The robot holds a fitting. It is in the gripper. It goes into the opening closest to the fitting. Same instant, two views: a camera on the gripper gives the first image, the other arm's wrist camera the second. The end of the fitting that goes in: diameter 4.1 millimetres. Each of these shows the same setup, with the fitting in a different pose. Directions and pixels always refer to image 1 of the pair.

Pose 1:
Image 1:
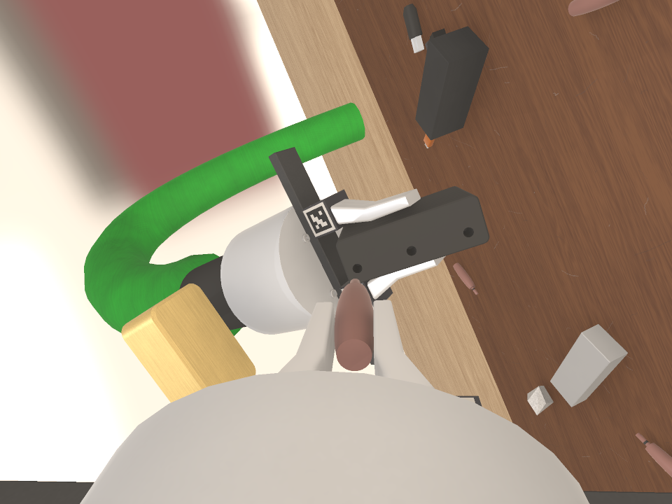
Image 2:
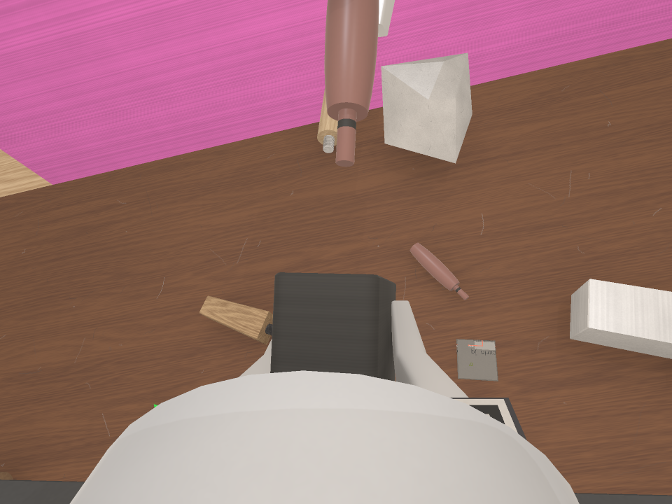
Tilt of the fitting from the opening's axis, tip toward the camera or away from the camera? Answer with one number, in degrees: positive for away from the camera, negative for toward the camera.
0
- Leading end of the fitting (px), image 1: [355, 283]
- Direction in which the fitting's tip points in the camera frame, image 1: [0.05, -0.26, 0.97]

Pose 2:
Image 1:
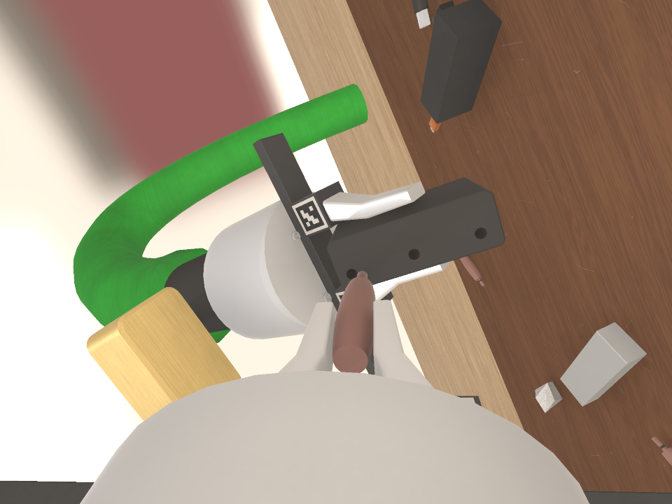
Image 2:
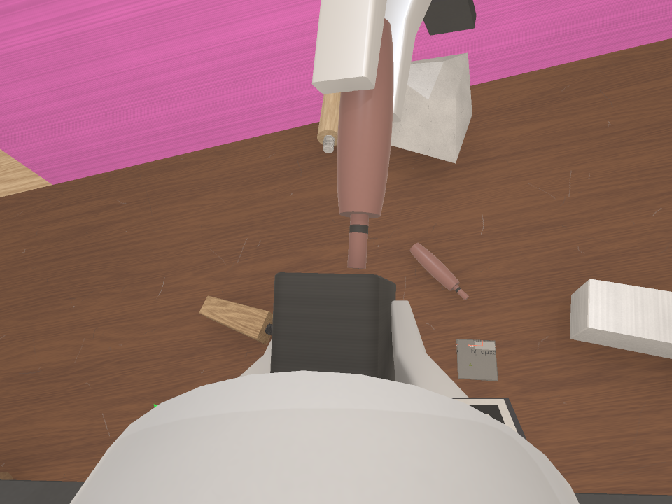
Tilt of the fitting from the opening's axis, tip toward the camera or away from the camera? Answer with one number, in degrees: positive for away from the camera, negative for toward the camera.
-3
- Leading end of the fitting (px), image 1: [362, 275]
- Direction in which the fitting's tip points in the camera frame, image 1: [0.12, -0.34, 0.93]

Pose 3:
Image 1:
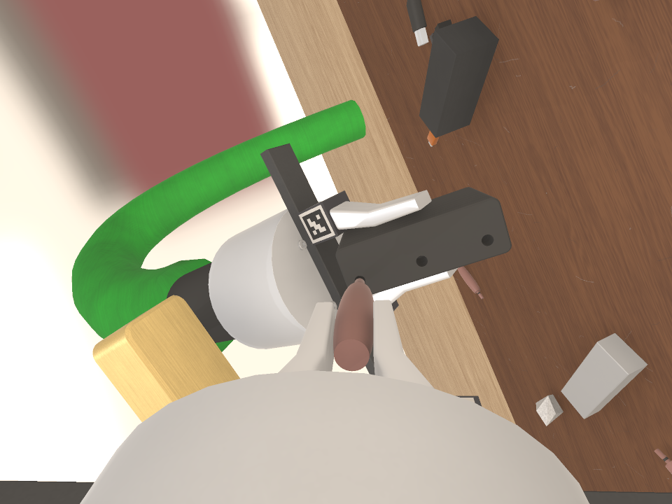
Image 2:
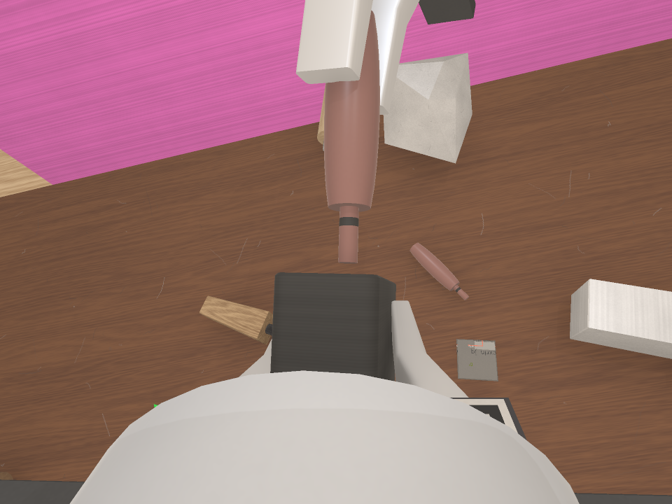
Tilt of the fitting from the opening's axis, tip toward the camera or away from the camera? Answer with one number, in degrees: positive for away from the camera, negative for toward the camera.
0
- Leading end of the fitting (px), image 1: [359, 283]
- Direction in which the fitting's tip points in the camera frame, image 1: [0.10, -0.26, 0.96]

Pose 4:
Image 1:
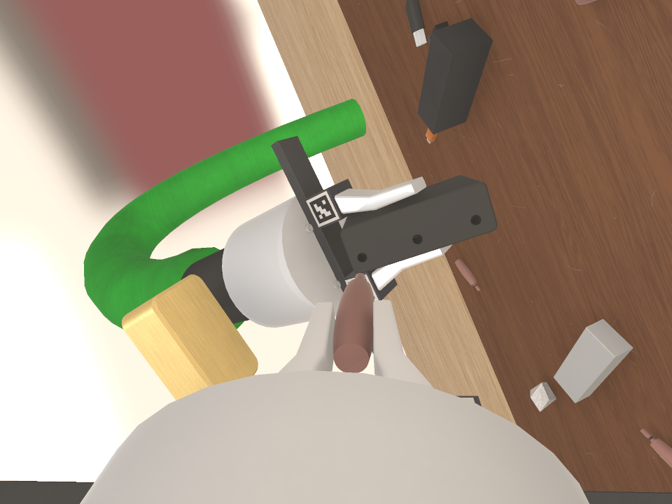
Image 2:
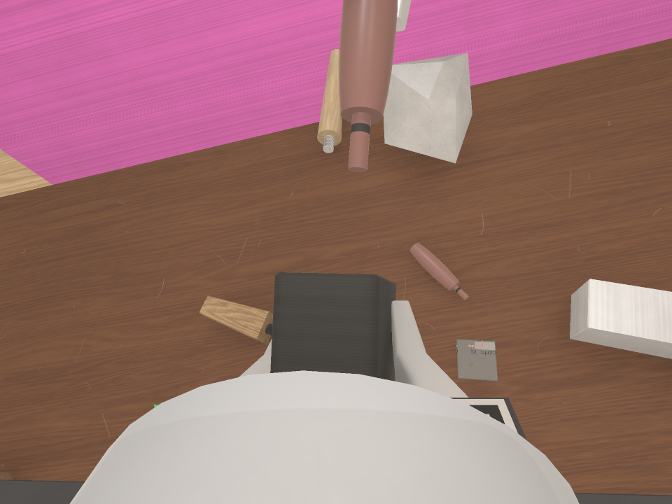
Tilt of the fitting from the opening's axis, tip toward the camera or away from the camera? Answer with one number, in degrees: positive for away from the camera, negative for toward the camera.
-3
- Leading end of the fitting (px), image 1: [360, 277]
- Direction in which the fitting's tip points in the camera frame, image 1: [0.10, -0.32, 0.94]

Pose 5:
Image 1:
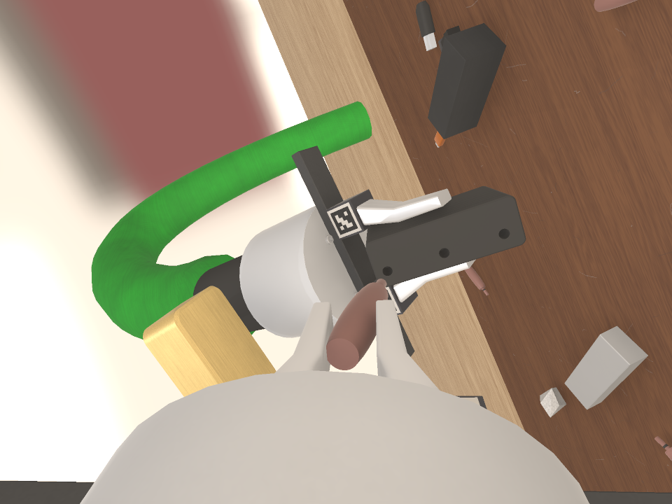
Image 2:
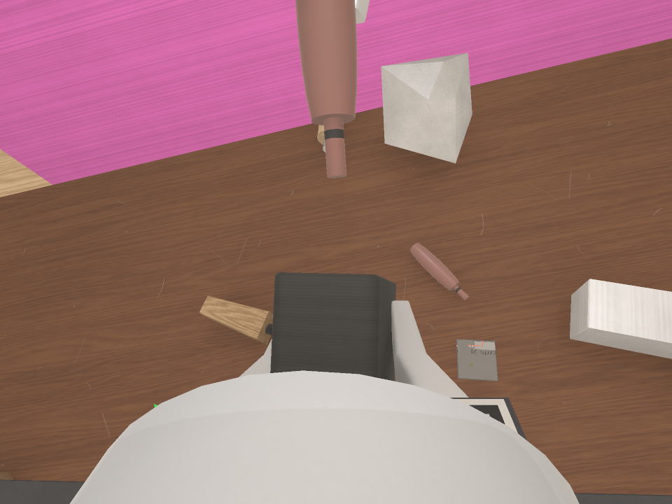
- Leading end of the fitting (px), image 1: [381, 283]
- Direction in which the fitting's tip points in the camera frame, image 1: [0.29, -0.26, 0.92]
